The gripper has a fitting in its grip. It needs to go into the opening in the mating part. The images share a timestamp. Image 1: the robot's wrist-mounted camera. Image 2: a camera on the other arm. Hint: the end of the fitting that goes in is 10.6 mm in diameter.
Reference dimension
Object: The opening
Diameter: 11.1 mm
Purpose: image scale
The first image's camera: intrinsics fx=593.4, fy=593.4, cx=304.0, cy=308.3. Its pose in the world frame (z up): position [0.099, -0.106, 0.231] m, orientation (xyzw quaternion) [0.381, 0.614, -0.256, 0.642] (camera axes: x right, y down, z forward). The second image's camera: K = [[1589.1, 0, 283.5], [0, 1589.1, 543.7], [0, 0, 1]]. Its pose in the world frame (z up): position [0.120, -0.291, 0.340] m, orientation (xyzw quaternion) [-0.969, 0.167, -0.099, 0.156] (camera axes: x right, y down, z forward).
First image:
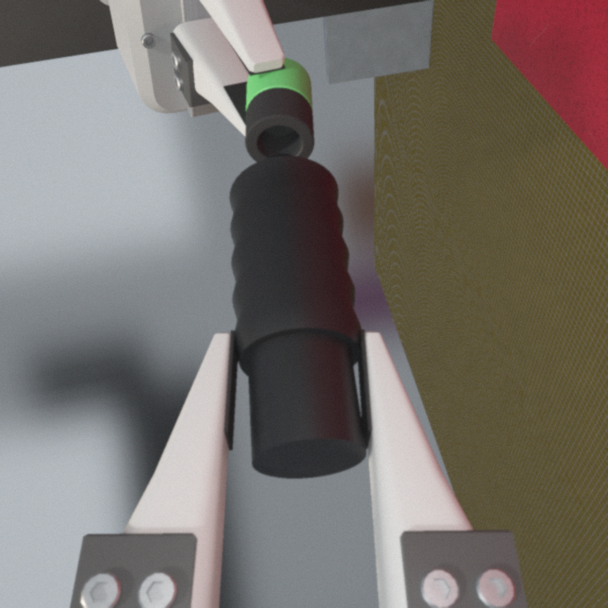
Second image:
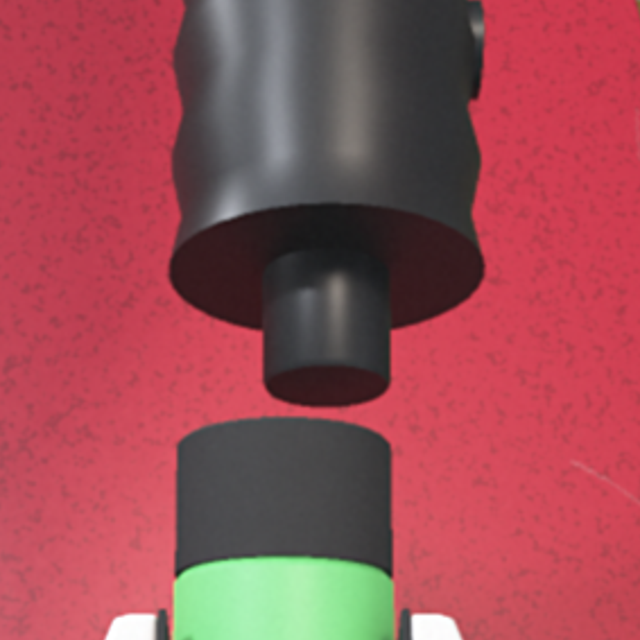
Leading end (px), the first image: [281, 169]
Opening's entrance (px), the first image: [279, 144]
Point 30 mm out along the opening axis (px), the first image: [280, 236]
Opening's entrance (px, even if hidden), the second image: [283, 444]
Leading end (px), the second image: [327, 387]
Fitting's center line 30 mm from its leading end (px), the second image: [325, 60]
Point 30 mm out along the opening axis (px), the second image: [283, 100]
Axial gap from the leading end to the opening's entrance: 5.0 mm
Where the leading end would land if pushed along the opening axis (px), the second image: [327, 446]
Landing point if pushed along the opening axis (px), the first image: [281, 155]
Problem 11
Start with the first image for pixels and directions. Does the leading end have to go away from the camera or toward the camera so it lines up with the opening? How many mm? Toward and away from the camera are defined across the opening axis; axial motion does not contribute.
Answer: Toward, 3.5 mm
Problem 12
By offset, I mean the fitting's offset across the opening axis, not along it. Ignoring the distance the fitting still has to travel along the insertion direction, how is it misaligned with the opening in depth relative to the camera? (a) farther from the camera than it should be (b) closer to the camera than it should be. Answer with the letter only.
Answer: a
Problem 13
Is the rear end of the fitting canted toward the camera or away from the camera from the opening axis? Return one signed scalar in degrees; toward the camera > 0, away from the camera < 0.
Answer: 0
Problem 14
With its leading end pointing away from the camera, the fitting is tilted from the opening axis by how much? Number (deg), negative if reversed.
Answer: 0
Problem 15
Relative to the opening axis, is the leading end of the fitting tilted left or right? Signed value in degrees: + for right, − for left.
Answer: -3
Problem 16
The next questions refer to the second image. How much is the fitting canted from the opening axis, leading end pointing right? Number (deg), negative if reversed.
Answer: 0
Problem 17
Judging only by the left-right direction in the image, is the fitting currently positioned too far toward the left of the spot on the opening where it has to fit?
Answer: No
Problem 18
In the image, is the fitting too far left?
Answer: No
